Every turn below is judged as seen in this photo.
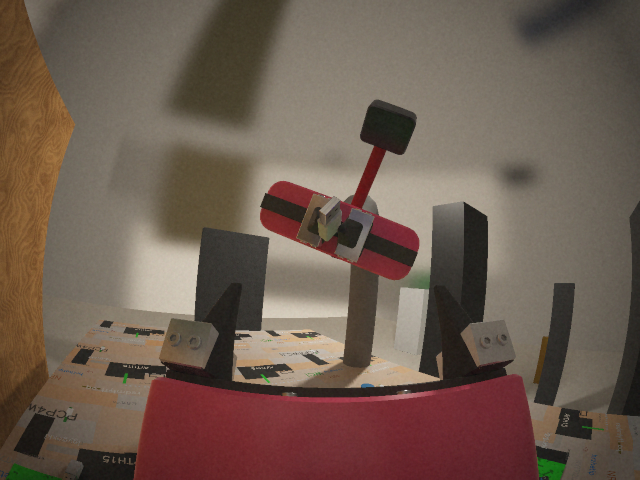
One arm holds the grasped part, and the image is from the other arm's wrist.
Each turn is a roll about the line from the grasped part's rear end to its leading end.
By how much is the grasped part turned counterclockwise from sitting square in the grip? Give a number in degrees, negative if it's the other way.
-18
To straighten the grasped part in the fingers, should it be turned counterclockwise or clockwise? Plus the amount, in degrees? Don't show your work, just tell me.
counterclockwise, 18°
